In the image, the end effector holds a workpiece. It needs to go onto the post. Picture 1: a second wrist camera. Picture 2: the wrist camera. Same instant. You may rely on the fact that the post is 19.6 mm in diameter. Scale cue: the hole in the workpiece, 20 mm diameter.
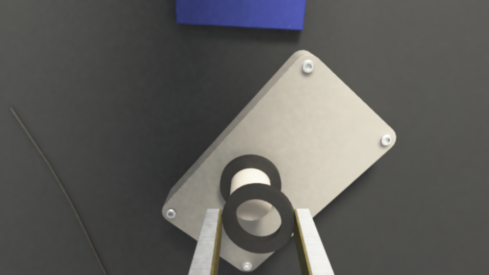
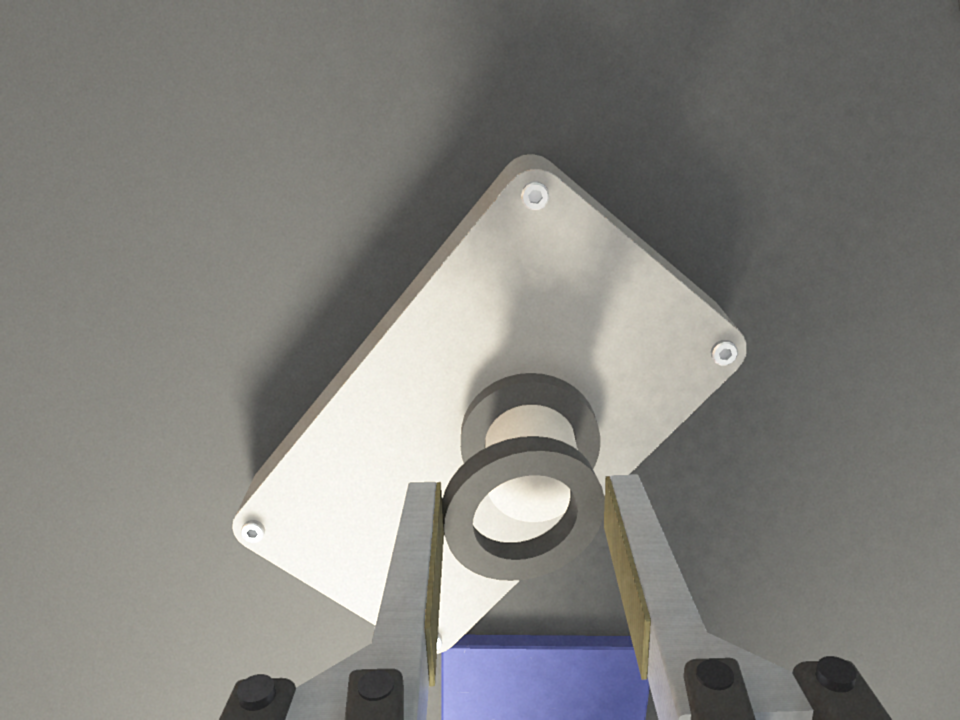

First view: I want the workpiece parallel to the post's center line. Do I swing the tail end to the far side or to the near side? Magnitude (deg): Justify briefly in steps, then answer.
Leading end at (259, 215)
10 mm back along its center line: (255, 227)
If it were straight, that would be at (259, 229)
The difference has a component of 2.2 px to the near side
At about 2.07 px/mm, that's 2.2 / 2.07 = 1.1 mm
Its tail end leans asin(1.1 / 10) = 6° that way, so its leading end points to the far side
=> Far side, 6°

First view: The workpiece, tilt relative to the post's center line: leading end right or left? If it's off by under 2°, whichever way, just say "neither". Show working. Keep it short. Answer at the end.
Leading end at (259, 215)
10 mm back along its center line: (255, 227)
If it were straight, that would be at (259, 229)
The difference has a component of 4.3 px left
At about 2.48 px/mm, that's 4.3 / 2.48 = 1.7 mm
Its tail end leans asin(1.7 / 10) = 10° that way, so its leading end points right
=> Right

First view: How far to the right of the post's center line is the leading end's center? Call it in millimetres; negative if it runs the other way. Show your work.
Leading end at (259, 215), post at (250, 202)
Gap along the axis ≈ 8.7 mm
Pushed straight on, it lands at (258, 204)
Its miss has a component of 7.5 px right
Scale that way ≈ 2.19 px/mm
Offset = 7.5 / 2.19 = 3.4 mm
=> +3.4

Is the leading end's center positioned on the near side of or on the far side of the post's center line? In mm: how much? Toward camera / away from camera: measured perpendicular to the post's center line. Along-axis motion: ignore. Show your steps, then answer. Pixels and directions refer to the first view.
The first view: leading end at (259, 215), post at (250, 202)
The second view: leading end at (519, 501), post at (534, 481)
Let g be the gap along the axis, d the offset away from the first view's camera, and s the offset to the right in the first view
s ≈ 3.4 mm
In the first view it looks 5.6 mm out along the axis: 0.53 g + 0.85 d - 0.02 s = 5.6
In the second view it looks 3.5 mm out along the axis: 0.54 g - 0.84 d - 0.05 s = 3.5
Solving: g = 8.7 mm, d = 1.2 mm
=> Far side, 1.2 mm
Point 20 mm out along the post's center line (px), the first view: (251, 229)
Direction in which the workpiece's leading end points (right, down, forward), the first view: [0.18, -0.26, 0.95]
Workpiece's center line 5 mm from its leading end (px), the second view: (525, 518)
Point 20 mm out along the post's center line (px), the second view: (542, 542)
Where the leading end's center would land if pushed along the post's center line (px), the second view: (517, 477)
